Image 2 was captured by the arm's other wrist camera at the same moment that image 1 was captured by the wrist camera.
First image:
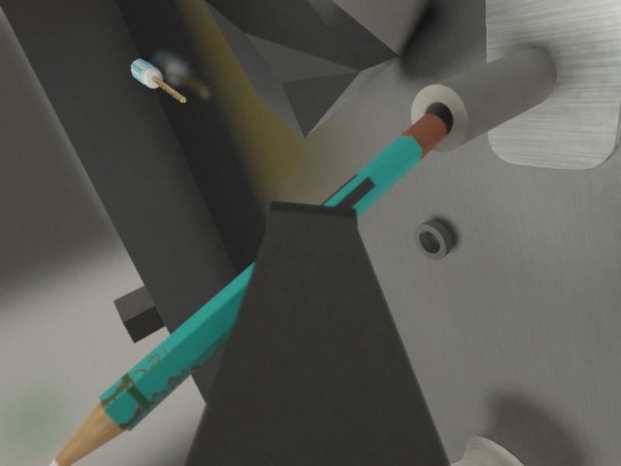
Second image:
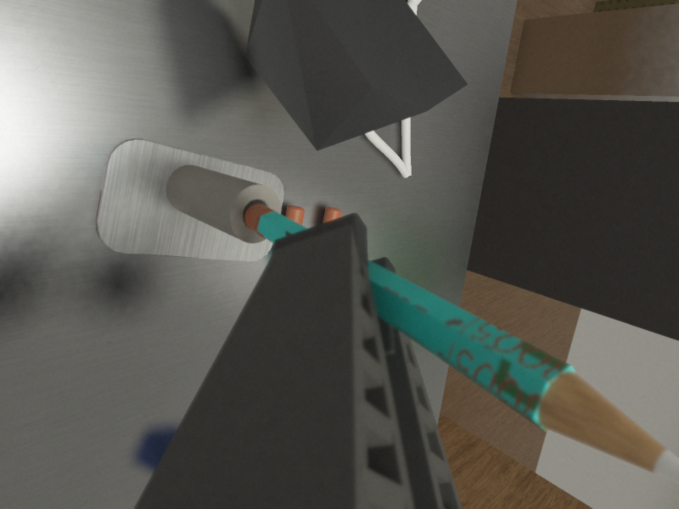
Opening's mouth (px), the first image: (437, 119)
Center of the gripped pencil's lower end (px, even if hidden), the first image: (434, 126)
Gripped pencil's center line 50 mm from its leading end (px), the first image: (321, 228)
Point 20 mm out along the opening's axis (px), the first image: (392, 140)
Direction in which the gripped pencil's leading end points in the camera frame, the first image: [0.69, -0.62, 0.36]
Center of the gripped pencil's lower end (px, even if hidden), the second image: (257, 217)
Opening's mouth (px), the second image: (256, 214)
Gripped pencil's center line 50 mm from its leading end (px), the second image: (328, 260)
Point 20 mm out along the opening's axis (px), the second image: (292, 227)
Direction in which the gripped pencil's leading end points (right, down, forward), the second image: [-0.50, -0.28, 0.82]
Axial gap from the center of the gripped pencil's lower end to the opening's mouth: 2.3 mm
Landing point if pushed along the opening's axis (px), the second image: (253, 215)
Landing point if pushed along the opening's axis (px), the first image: (439, 123)
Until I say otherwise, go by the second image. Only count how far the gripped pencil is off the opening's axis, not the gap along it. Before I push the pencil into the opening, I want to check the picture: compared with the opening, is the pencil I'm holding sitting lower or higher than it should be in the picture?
lower
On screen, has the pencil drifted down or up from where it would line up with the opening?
Down
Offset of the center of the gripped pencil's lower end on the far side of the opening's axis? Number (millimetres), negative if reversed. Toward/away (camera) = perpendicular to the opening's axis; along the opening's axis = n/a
-1.2
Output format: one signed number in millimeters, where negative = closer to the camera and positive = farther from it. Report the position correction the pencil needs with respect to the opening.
1.2
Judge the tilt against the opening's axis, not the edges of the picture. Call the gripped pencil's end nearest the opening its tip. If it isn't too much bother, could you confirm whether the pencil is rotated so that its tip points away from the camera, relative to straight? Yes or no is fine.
Yes
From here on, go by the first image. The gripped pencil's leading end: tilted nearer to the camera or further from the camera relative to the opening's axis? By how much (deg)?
Nearer, 3°
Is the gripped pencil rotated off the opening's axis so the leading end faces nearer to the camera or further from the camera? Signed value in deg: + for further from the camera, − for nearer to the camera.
-3
